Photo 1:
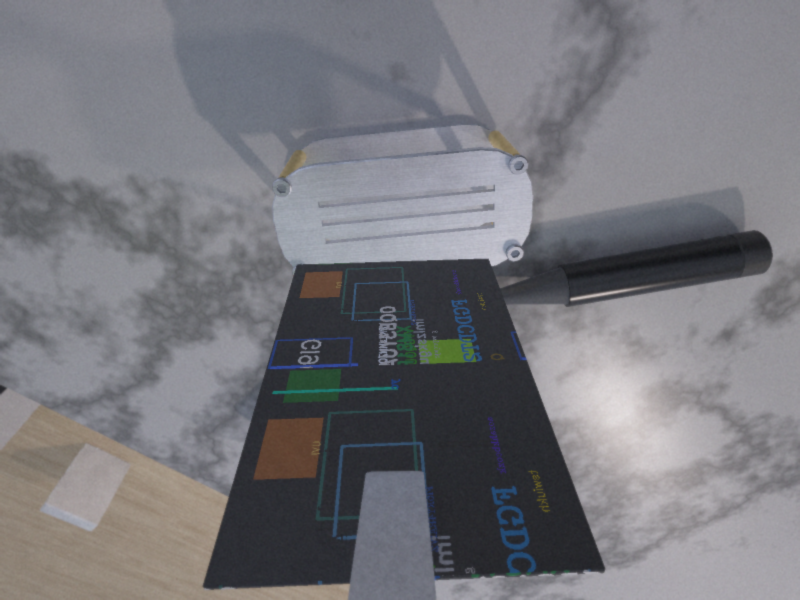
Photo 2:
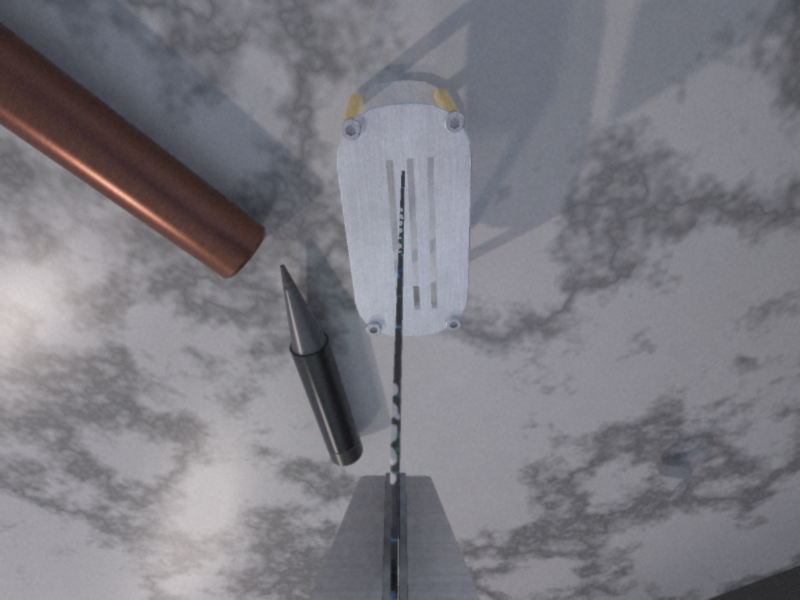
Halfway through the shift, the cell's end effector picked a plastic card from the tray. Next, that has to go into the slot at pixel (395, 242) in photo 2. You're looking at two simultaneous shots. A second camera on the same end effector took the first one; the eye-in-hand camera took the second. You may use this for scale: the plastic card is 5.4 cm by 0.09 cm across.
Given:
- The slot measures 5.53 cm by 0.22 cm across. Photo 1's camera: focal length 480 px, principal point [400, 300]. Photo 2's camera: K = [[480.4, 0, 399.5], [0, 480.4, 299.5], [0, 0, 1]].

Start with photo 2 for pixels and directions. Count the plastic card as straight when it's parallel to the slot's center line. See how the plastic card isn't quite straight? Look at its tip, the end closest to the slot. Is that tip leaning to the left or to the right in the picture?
Right
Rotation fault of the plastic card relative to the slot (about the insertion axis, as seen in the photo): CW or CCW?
CW
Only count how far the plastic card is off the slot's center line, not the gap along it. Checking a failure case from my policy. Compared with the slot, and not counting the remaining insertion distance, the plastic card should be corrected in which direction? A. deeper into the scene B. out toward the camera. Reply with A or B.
A
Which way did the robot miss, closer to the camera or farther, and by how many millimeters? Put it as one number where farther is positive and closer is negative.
-5.6 mm
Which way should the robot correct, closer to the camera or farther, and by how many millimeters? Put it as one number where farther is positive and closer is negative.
+5.6 mm
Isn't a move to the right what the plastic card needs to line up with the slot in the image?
No
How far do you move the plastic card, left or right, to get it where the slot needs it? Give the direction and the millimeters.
1.6 mm left
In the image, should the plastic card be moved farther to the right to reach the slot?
No
